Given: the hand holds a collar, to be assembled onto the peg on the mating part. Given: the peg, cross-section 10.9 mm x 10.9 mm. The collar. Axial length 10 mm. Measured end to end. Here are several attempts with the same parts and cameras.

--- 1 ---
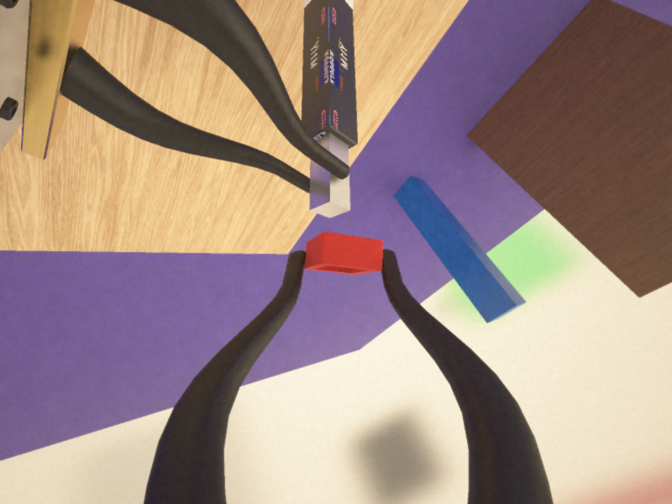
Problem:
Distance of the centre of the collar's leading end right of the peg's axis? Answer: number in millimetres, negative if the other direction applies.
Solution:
5
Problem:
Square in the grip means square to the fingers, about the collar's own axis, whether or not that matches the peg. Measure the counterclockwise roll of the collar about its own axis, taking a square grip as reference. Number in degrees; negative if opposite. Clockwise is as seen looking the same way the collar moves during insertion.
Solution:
-22.2
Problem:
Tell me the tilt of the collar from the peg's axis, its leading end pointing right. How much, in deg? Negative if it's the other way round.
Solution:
4.7
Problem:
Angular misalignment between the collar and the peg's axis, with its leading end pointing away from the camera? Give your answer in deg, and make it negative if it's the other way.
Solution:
-5.3
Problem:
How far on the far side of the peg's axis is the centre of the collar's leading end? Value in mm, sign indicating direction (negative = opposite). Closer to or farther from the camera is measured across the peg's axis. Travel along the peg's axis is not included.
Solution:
0
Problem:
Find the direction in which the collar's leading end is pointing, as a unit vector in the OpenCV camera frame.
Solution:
[0.07, -0.98, 0.19]

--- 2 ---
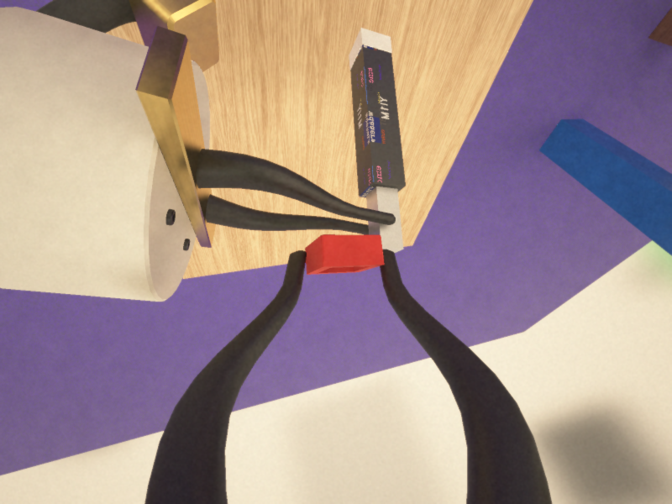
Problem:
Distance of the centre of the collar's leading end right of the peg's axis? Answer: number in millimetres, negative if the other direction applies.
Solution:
-18
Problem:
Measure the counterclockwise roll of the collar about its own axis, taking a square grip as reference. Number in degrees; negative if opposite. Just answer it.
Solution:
-21.3
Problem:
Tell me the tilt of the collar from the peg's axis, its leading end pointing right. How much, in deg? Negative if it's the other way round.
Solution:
-1.8
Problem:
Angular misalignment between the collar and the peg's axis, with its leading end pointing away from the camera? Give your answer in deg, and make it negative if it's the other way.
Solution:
-3.4
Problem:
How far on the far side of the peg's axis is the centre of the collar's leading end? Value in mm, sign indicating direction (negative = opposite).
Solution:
-27
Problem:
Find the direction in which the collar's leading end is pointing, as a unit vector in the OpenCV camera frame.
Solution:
[-0.08, -0.98, 0.19]

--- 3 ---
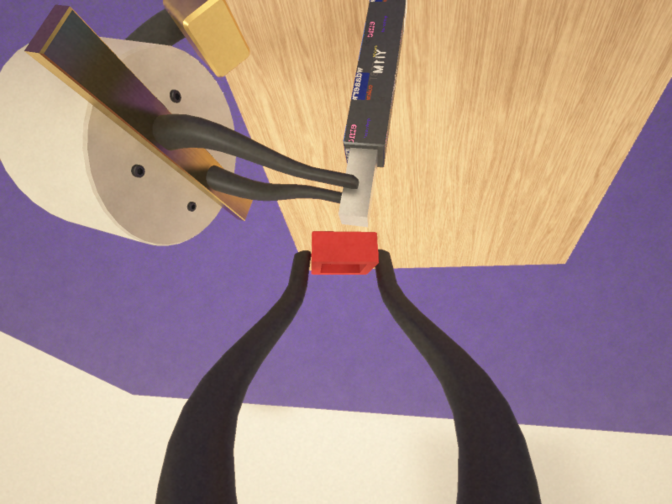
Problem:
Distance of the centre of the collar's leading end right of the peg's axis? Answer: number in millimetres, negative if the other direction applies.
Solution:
-3
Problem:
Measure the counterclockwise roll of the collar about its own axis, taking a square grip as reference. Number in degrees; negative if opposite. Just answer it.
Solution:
-6.0
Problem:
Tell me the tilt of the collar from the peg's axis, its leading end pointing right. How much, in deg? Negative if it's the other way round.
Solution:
-10.4
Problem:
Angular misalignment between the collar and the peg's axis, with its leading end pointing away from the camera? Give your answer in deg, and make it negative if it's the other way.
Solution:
1.9
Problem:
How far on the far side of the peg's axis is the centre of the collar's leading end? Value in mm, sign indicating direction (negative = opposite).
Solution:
-4
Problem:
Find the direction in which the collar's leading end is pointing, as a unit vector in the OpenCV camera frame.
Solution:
[-0.01, -0.96, 0.28]

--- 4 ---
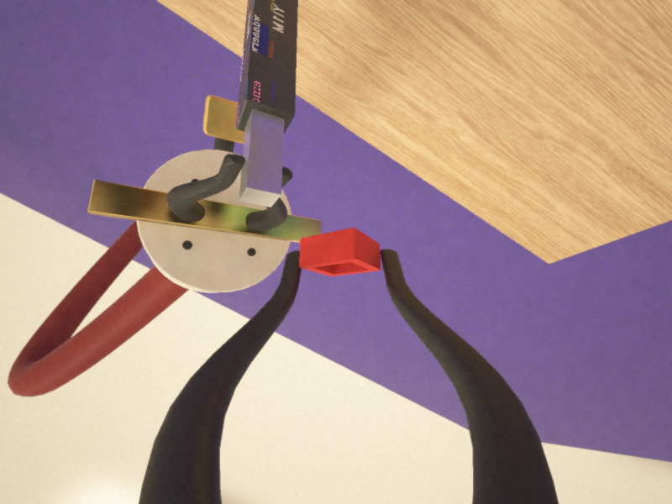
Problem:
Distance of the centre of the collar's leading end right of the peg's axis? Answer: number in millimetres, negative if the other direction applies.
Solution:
28
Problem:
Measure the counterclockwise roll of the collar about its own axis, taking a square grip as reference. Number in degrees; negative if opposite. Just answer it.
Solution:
28.5
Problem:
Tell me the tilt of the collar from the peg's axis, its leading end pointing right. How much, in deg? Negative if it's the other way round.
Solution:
0.0
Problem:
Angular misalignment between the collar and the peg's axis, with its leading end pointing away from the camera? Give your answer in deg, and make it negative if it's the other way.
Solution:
0.0
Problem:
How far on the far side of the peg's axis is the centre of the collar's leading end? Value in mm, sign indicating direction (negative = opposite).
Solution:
12
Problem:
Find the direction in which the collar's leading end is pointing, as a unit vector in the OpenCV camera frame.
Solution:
[-0.02, -0.96, 0.28]

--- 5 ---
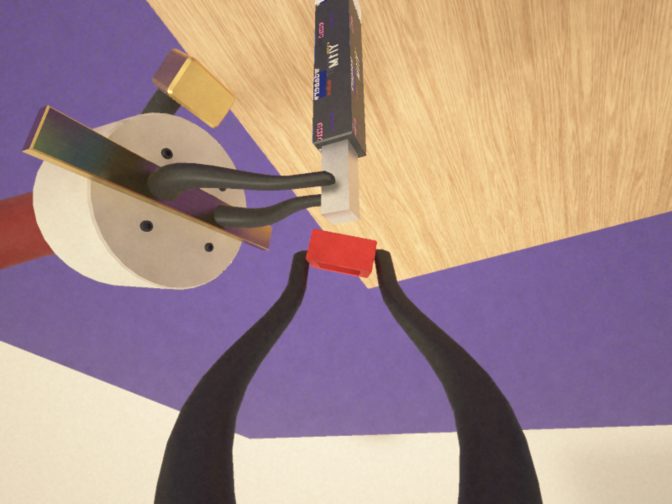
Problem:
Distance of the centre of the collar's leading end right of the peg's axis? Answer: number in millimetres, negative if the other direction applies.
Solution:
1
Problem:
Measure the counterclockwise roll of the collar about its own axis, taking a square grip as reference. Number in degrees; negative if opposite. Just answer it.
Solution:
0.6
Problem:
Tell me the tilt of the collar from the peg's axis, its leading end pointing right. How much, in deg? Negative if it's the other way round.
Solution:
12.0
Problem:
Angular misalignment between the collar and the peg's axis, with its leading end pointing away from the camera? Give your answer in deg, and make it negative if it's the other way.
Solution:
-5.6
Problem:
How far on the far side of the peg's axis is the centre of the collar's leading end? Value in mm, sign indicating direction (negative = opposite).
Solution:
2
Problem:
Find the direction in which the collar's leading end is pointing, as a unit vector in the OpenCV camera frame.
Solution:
[0.20, -0.96, 0.20]

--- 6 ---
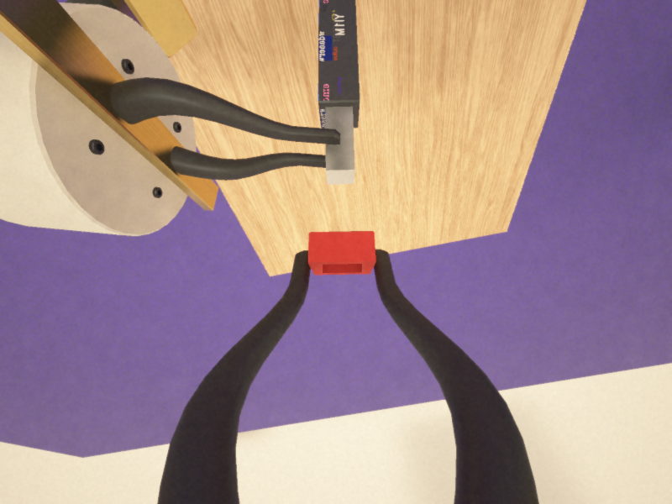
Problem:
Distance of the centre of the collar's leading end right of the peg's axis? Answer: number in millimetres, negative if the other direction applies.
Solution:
0
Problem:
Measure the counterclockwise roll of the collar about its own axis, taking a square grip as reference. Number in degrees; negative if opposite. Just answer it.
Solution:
0.0
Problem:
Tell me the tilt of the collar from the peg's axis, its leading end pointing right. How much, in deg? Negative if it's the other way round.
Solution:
0.0
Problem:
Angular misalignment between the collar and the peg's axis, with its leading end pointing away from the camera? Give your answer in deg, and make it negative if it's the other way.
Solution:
0.0
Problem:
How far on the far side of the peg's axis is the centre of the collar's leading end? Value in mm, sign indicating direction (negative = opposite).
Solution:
0
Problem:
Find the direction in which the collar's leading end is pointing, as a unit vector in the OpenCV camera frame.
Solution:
[-0.01, -0.96, 0.28]

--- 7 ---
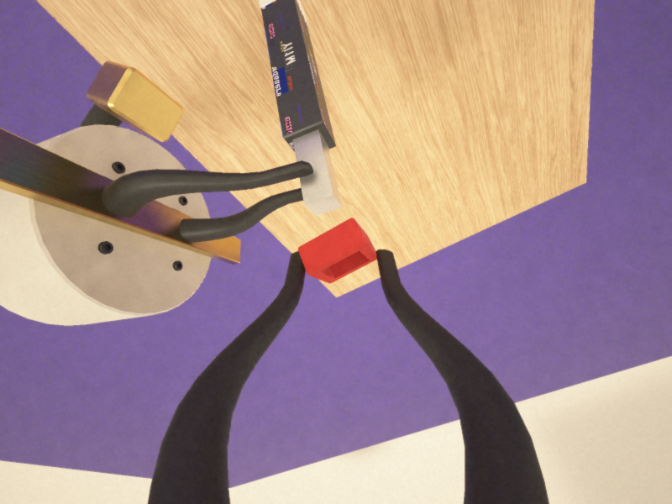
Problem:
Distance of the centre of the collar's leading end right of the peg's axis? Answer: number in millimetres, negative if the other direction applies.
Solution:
1
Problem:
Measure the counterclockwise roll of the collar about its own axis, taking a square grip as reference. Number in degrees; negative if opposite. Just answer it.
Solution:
19.5
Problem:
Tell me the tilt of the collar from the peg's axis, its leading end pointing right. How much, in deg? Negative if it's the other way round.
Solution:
-11.4
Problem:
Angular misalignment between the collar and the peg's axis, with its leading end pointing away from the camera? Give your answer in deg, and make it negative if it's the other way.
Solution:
3.1
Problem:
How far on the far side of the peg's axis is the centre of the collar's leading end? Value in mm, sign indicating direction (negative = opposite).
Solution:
5
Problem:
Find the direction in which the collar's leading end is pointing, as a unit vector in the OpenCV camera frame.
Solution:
[-0.38, -0.84, 0.37]

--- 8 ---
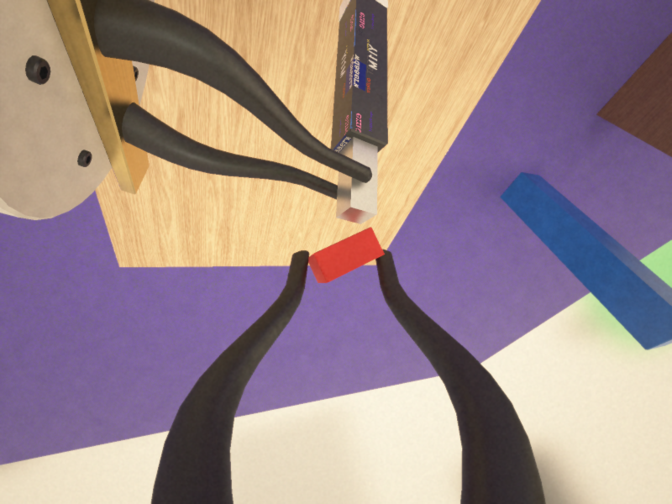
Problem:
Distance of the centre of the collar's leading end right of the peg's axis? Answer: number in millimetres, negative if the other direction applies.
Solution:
-7
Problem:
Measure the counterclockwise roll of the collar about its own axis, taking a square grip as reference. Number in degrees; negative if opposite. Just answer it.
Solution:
-14.2
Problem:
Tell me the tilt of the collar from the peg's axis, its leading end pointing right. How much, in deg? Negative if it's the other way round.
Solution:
-27.8
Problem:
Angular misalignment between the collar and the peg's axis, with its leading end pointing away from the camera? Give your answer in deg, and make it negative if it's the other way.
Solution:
-17.7
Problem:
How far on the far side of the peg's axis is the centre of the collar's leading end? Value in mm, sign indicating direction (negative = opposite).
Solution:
3
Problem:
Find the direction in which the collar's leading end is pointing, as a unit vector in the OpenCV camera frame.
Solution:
[-0.43, -0.90, 0.02]
